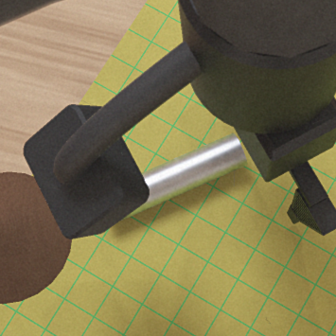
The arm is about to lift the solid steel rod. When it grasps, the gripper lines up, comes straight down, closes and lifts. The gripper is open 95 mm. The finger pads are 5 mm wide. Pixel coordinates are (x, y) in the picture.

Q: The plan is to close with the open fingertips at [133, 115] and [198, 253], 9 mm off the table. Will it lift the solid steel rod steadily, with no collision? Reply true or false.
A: true
